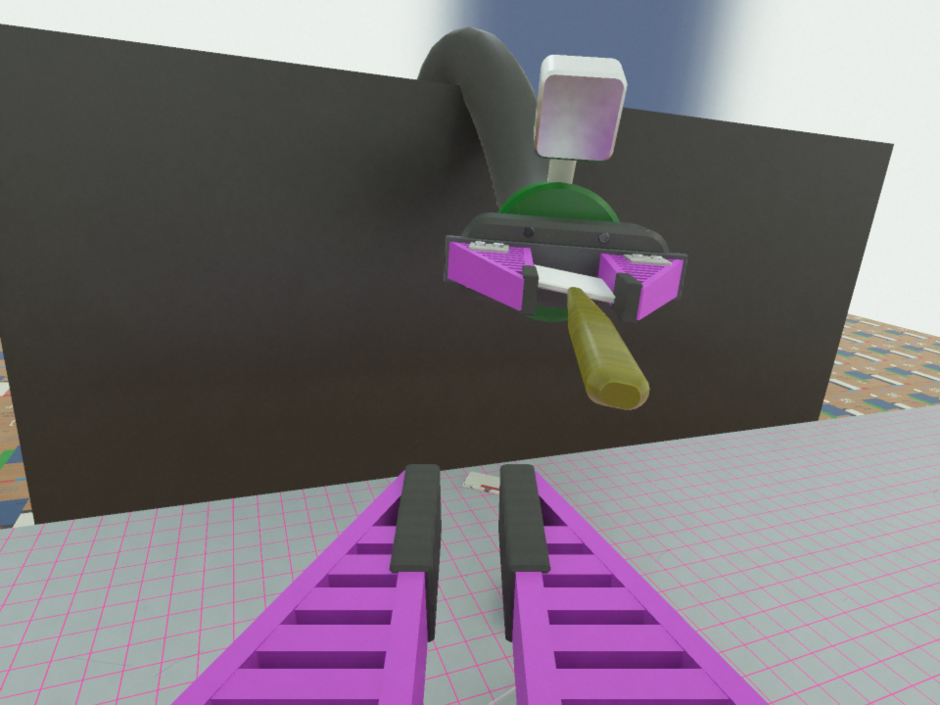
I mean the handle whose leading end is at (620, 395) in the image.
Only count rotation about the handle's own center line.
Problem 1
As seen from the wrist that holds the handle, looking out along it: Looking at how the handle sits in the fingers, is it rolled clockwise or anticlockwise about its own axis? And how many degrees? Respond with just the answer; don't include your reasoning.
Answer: 7° anticlockwise

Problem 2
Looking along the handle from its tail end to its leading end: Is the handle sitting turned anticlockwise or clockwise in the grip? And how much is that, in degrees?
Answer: 7° anticlockwise

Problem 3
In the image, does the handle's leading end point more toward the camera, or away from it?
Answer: Toward

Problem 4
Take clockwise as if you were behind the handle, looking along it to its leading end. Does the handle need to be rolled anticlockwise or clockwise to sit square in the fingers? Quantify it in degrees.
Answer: 7° clockwise
